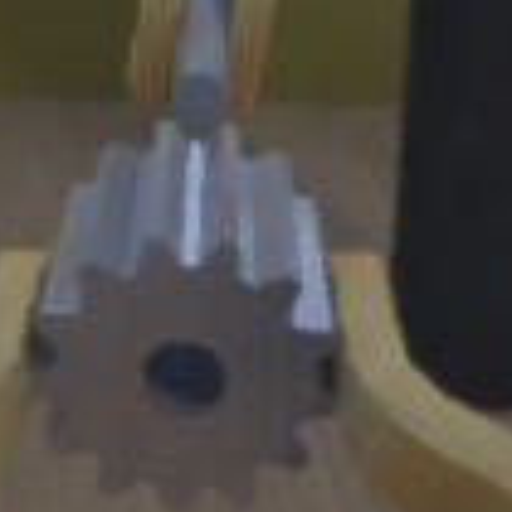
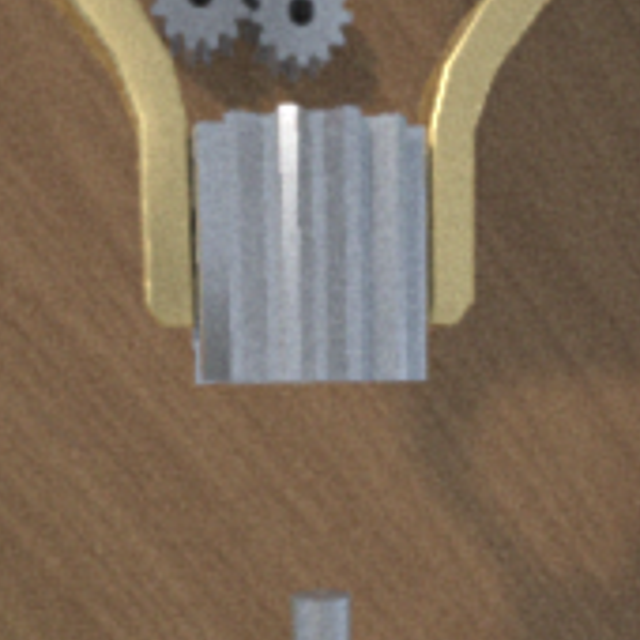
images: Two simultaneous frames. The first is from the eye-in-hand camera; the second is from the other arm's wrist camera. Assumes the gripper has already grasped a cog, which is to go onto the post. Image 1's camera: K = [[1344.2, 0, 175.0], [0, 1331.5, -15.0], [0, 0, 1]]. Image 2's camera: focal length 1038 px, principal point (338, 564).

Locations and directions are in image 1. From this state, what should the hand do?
Move the cog 5.6 mm toward the camera. Then push it straight on.
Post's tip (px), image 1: (199, 100)
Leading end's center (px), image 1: (190, 238)
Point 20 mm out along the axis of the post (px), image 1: (196, 178)
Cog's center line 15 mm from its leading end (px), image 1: (185, 324)
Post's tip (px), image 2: (320, 595)
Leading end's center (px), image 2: (311, 381)
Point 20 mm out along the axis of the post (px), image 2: (316, 385)
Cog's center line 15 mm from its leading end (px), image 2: (308, 223)
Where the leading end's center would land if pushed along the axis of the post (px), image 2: (316, 584)
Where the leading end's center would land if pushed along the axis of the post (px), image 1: (194, 150)
